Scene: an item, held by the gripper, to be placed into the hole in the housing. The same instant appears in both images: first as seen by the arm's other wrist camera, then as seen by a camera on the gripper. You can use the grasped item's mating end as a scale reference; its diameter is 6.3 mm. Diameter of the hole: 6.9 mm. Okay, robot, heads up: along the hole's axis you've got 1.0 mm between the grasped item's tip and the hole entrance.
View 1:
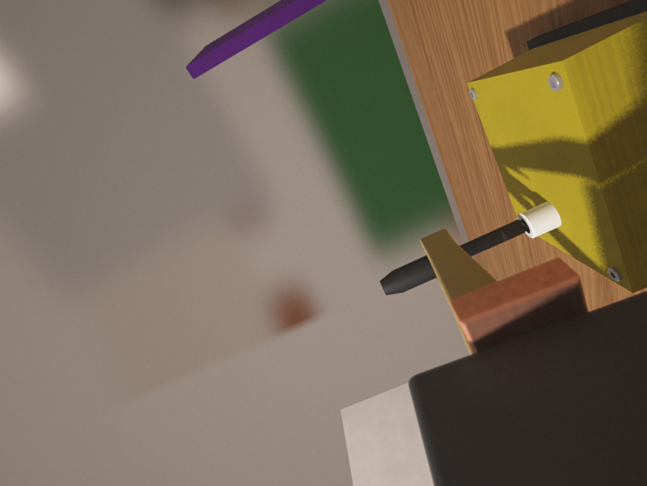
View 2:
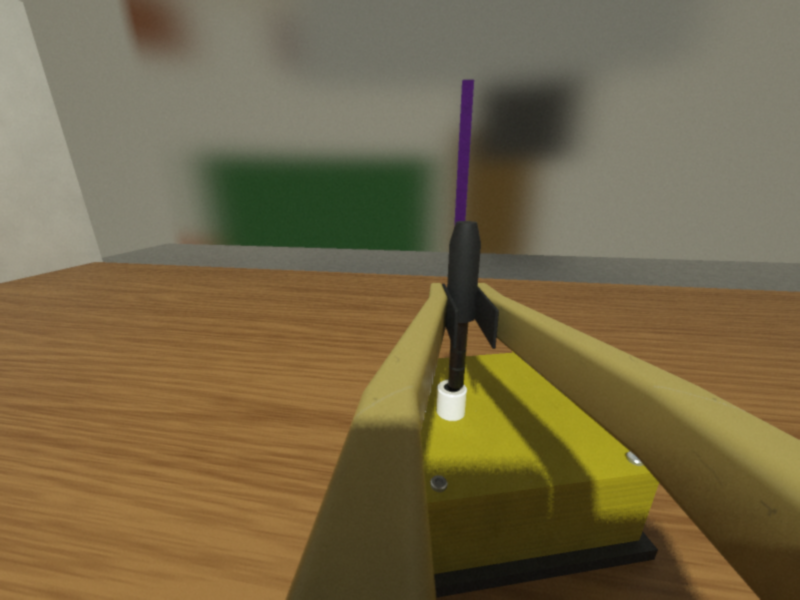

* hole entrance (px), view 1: [525, 226]
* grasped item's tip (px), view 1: [523, 225]
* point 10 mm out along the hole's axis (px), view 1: [502, 236]
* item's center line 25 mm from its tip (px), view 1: [466, 250]
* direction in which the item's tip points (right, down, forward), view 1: [0.89, -0.43, -0.16]
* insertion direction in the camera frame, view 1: [0.89, -0.43, -0.16]
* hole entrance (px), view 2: [452, 387]
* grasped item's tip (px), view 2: [455, 386]
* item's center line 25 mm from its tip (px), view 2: [459, 329]
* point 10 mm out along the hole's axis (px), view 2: [453, 365]
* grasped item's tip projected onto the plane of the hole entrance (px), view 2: [455, 388]
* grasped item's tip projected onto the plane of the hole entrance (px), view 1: [525, 224]

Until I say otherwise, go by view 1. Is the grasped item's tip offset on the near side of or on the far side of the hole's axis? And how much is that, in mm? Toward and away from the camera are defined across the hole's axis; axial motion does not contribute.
1.2 mm to the near side

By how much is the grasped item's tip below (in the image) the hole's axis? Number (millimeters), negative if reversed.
-0.8

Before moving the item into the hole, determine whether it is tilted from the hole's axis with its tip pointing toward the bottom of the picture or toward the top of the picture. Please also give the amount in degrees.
0°
